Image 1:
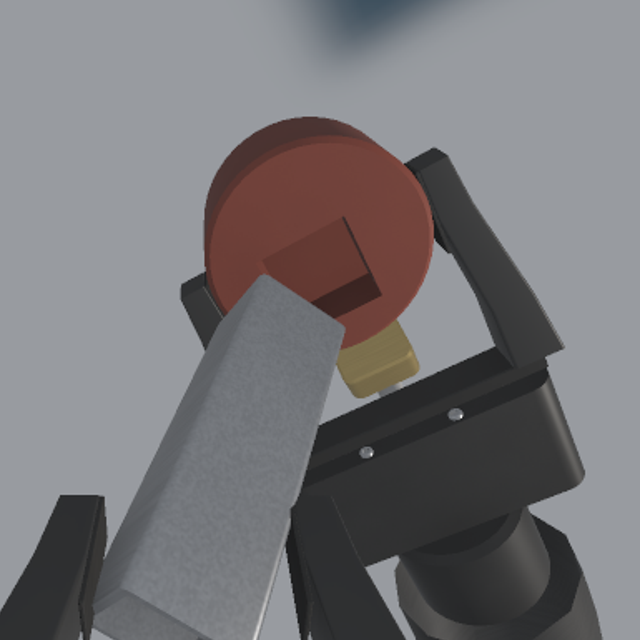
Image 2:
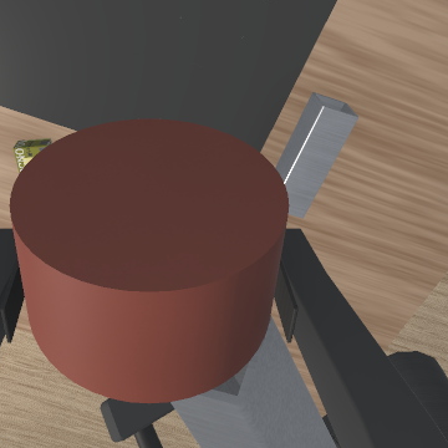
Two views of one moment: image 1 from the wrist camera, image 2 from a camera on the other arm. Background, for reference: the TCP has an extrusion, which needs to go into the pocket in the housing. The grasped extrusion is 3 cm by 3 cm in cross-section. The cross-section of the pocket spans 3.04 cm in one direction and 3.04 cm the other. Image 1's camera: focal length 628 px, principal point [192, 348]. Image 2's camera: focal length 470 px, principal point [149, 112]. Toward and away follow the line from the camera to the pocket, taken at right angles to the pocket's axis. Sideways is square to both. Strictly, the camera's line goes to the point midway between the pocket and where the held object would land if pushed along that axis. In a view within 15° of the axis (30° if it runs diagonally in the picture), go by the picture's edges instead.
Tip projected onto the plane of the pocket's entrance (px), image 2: [218, 308]
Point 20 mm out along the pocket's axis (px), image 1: [331, 305]
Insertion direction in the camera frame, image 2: [0.00, -0.89, -0.46]
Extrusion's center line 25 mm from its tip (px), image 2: [243, 398]
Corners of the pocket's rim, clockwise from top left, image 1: [255, 263], [344, 215], [382, 295], [297, 337]
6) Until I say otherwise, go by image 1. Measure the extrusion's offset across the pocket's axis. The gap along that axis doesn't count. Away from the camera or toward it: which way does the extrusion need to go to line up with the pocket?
toward
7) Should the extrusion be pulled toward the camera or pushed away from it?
pulled
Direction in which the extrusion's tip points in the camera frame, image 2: [-0.43, -0.83, -0.35]
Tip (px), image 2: [214, 347]
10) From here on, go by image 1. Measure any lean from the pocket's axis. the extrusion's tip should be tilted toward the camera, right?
no
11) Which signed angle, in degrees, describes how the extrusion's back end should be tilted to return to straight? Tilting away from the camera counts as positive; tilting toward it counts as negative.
-9°
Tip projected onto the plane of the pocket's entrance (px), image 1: [273, 304]
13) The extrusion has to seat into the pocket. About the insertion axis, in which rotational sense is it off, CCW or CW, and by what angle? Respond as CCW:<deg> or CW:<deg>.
CCW:29
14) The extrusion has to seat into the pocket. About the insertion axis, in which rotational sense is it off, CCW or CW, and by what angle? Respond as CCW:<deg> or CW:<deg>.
CCW:29
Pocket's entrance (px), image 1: [319, 279]
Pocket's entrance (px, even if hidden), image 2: [159, 307]
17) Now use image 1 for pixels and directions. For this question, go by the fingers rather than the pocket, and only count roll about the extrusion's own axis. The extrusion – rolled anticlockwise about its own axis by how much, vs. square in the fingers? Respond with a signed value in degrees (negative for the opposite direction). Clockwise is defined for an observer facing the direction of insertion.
-27
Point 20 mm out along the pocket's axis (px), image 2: [158, 351]
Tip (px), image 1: [278, 328]
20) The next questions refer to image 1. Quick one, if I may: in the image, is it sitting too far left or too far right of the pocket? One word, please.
left
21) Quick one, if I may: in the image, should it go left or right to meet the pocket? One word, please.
right
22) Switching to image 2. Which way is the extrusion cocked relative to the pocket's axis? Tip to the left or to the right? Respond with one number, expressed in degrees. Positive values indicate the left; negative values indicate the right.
26
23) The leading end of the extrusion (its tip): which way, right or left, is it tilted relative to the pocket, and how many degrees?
Left, 26°
